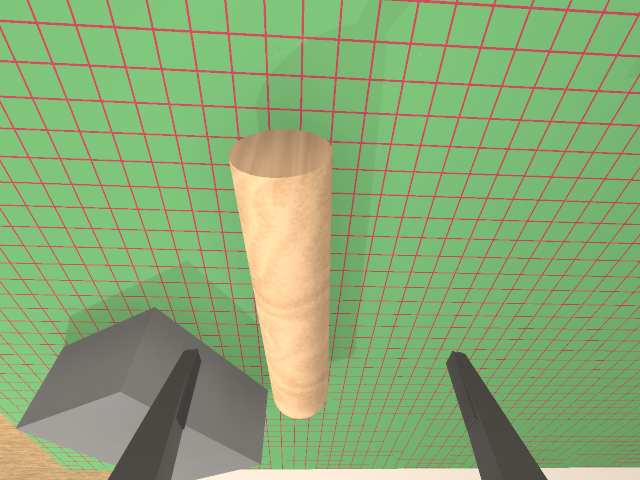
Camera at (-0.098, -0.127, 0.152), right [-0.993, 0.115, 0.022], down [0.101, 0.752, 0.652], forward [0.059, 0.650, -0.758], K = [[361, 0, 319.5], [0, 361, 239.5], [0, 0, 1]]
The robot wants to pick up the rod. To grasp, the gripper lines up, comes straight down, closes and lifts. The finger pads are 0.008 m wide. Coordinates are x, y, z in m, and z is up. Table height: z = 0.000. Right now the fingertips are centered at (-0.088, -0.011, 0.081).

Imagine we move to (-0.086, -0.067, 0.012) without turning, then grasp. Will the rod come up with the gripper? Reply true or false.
false
